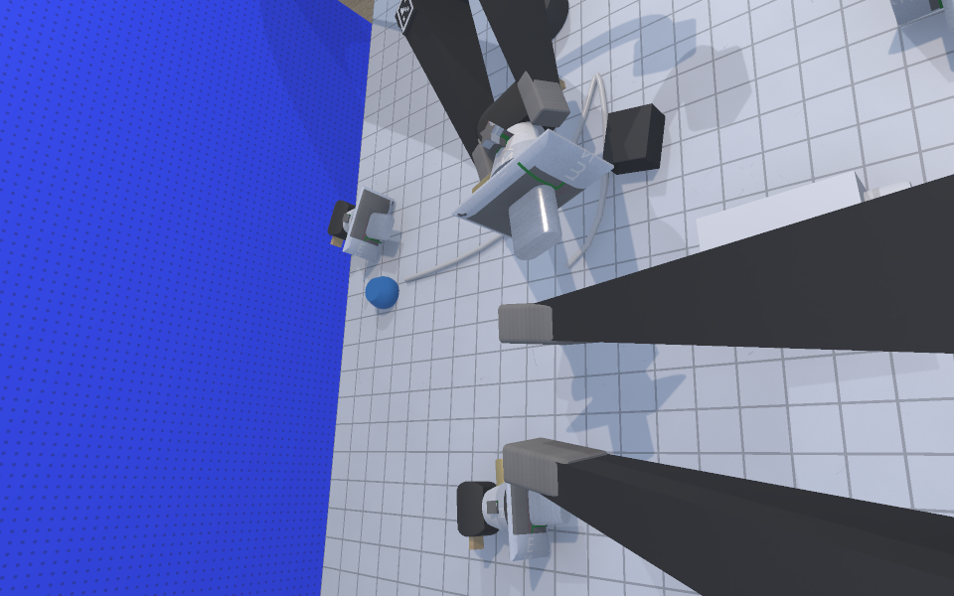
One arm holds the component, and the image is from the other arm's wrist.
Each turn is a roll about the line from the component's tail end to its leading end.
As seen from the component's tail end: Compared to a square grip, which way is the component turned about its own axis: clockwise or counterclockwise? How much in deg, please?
Counterclockwise, 14 deg
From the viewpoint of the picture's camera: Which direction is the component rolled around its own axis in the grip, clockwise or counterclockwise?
Clockwise
